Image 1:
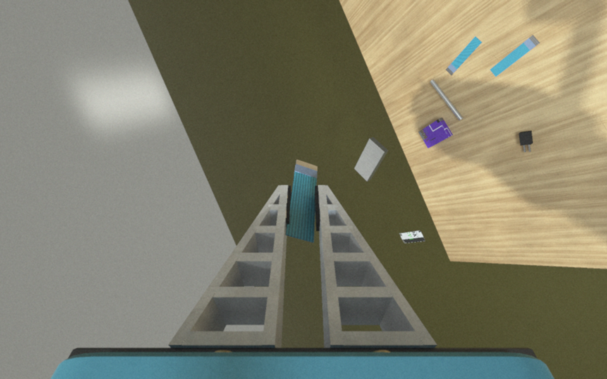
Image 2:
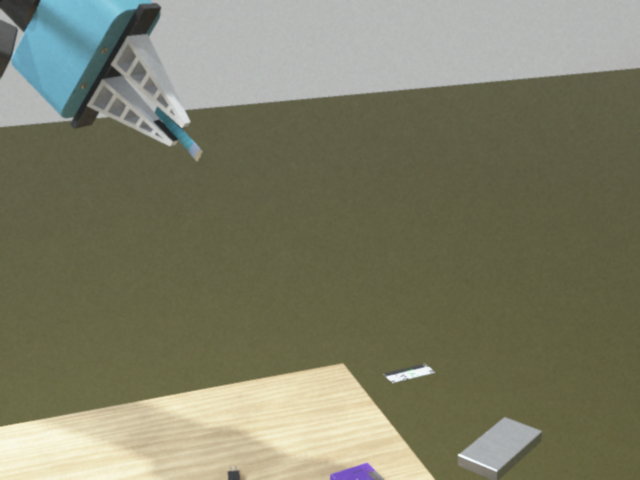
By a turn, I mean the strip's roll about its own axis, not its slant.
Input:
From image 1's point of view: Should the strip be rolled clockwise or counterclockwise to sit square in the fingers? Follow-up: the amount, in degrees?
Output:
Counterclockwise, 20.0°
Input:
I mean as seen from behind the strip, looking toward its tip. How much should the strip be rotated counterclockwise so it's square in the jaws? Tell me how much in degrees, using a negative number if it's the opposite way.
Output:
20.0
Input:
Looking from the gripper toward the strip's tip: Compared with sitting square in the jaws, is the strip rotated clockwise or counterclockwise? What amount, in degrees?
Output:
Clockwise, 20.0°
